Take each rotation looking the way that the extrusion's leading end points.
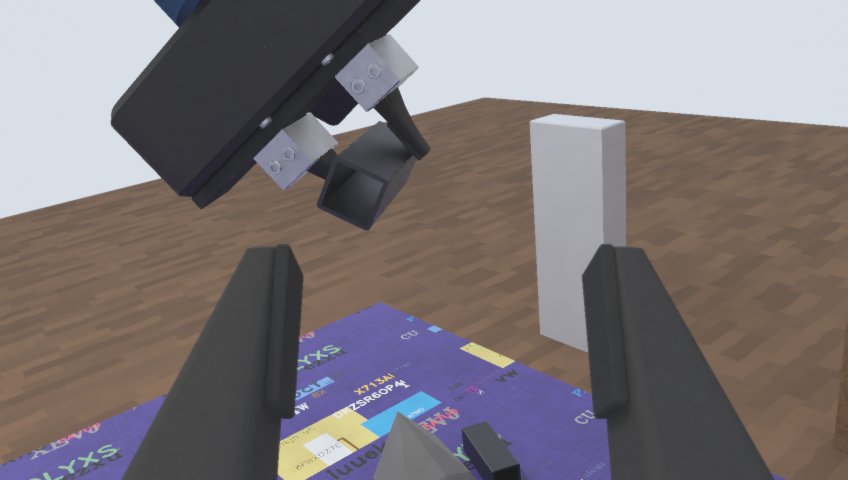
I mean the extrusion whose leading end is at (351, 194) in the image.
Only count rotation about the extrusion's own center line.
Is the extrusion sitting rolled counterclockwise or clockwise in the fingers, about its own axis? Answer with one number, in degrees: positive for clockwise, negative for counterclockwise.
24

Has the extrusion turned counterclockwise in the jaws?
no
